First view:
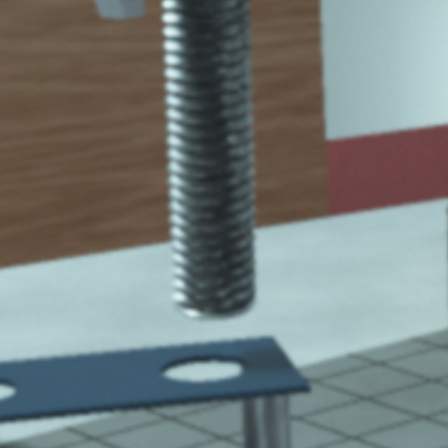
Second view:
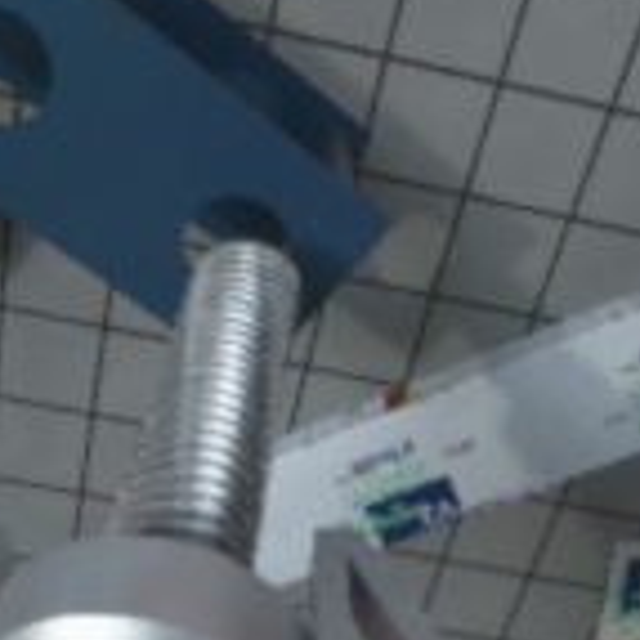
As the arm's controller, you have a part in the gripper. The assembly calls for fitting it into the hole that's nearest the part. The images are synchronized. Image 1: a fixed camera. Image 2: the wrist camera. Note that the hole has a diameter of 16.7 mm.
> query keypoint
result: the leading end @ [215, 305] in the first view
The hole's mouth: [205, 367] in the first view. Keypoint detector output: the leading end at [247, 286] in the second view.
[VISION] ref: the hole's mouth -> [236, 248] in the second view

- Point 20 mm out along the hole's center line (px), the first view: [200, 264]
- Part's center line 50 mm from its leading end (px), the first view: [208, 47]
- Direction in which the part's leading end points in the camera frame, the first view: [-0.02, 0.93, 0.37]
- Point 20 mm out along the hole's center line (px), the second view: [229, 300]
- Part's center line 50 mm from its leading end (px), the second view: [189, 515]
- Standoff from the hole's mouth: 11.8 mm
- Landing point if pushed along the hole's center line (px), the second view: [250, 256]
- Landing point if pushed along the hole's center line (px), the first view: [218, 365]
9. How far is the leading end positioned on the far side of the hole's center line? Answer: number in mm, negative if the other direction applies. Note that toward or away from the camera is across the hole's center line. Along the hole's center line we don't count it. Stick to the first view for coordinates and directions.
0.7
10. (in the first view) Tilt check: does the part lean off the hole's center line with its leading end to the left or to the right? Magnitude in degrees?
Left, 1 deg
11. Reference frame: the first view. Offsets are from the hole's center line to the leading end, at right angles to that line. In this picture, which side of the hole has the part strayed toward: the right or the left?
It has strayed toward the right.
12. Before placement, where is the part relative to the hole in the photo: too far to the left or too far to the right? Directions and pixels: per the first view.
It's too far to the right.
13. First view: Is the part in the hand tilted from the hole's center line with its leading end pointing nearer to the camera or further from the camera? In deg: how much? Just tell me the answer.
Further, 8 deg
